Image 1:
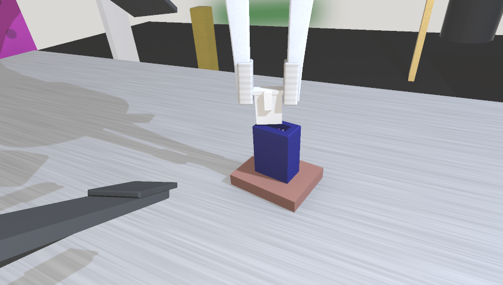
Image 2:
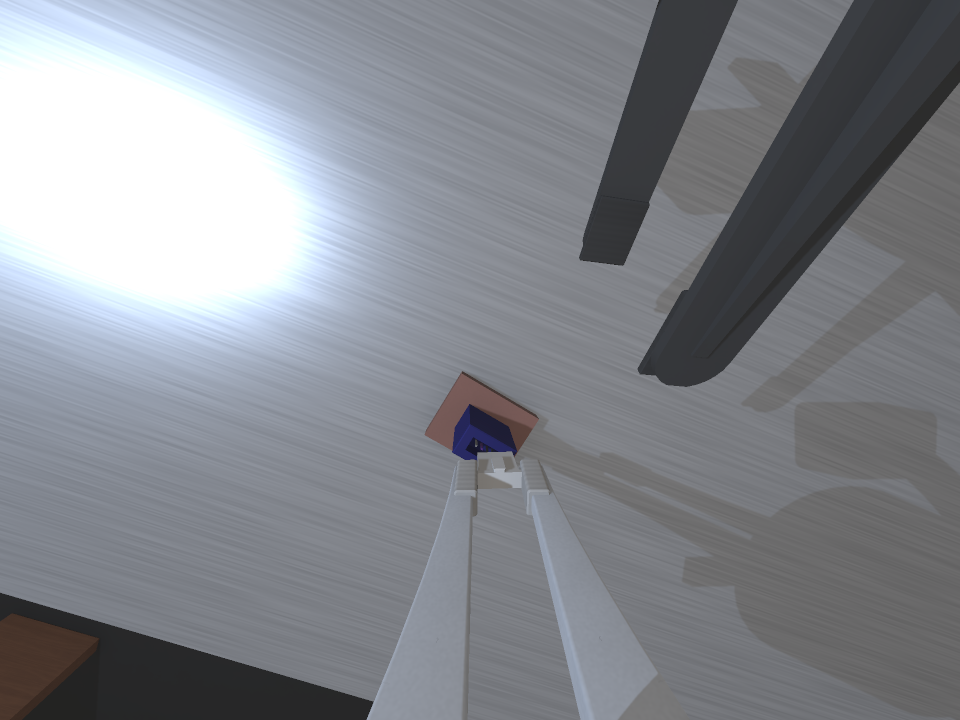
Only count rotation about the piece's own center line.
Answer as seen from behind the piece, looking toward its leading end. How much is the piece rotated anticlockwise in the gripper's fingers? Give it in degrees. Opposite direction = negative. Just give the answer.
0
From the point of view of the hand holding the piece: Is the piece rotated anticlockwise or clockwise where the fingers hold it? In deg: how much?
0 deg
